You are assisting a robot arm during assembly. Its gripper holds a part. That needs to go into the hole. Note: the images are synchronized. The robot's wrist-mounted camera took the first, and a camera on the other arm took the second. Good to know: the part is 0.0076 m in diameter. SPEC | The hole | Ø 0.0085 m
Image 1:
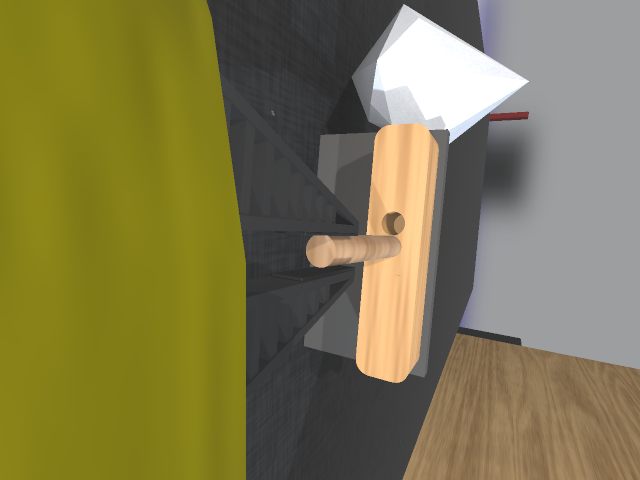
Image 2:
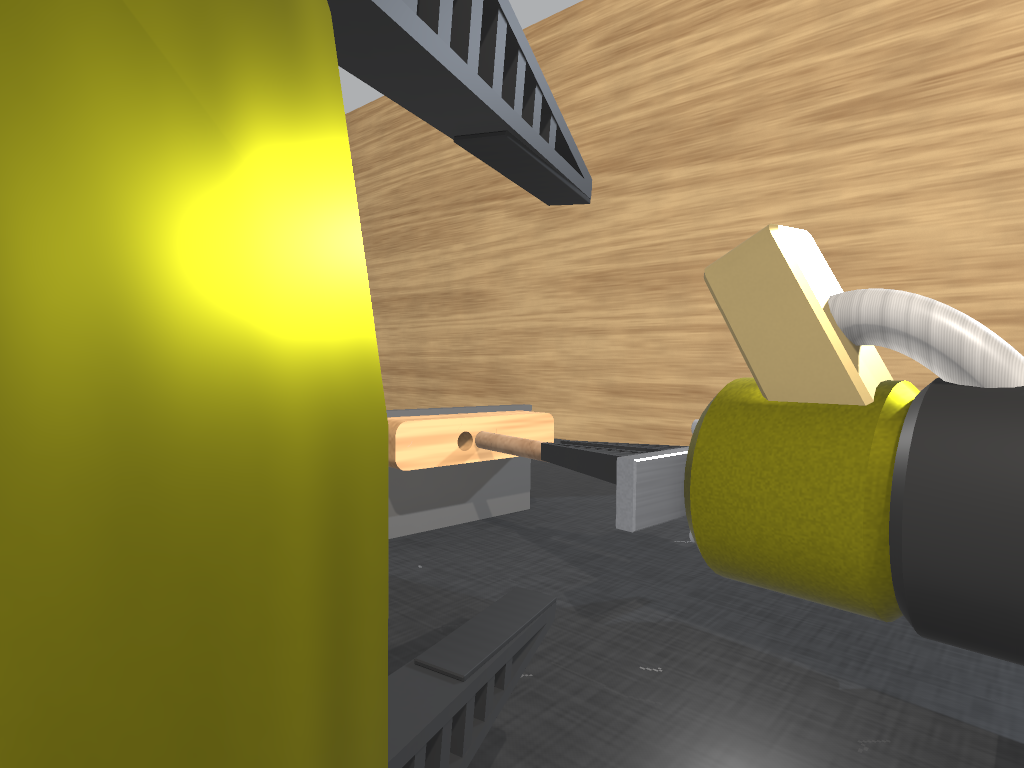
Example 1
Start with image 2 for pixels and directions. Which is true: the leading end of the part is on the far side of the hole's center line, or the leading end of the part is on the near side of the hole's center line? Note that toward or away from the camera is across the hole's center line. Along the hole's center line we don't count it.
far side

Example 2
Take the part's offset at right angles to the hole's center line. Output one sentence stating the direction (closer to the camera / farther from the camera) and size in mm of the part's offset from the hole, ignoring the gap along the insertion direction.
The part is 7.9 mm farther from the camera.

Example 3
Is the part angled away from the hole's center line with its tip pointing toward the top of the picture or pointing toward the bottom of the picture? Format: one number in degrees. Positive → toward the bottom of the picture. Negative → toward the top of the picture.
-1

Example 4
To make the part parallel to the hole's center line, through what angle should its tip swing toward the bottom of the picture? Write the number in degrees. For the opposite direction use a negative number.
1

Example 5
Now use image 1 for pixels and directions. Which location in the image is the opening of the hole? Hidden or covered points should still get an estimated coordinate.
(393, 223)

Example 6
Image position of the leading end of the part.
(390, 246)

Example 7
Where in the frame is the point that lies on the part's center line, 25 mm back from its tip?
(365, 247)

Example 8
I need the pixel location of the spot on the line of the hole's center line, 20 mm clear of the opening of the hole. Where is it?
(375, 221)

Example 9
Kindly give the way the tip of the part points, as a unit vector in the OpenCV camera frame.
[0.47, 0.00, 0.88]

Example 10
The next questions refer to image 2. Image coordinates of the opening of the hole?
(465, 441)

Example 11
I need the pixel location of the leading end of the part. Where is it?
(481, 439)

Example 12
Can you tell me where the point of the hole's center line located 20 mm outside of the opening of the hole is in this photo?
(496, 446)

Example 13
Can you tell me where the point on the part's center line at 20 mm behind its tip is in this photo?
(512, 445)

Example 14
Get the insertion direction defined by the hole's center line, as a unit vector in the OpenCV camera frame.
[-0.69, -0.03, 0.73]

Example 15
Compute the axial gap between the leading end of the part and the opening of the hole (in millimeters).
1.3

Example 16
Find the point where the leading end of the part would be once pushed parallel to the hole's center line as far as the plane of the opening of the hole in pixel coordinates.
(479, 439)

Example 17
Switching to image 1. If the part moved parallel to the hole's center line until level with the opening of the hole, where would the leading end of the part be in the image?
(391, 246)

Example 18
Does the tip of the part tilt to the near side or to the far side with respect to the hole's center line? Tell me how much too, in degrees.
1° to the near side
